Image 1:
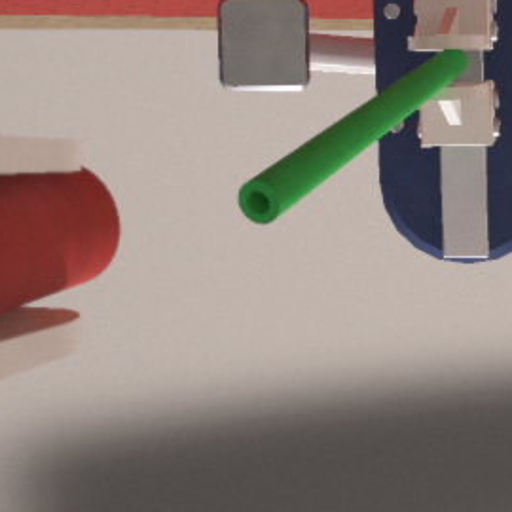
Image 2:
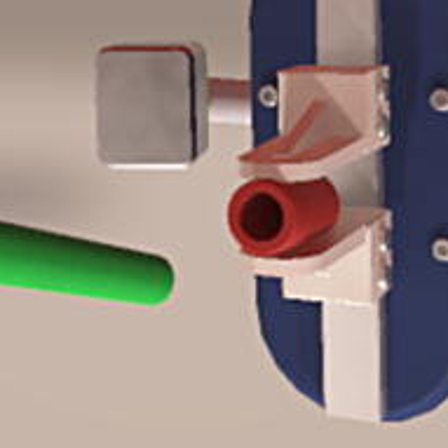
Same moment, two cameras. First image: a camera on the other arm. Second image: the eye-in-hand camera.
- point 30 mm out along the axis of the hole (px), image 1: [210, 185]
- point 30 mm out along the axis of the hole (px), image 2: [191, 235]
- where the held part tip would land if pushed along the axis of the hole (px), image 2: [261, 243]
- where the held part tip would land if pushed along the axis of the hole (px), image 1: [69, 265]
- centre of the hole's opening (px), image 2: [260, 217]
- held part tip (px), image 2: [152, 279]
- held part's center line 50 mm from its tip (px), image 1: [383, 112]
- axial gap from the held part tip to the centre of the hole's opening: 44.1 mm

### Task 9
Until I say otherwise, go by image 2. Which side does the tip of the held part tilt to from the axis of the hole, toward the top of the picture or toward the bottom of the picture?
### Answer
down
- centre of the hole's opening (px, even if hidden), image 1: [68, 222]
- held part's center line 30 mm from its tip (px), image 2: [32, 258]
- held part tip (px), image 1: [258, 202]
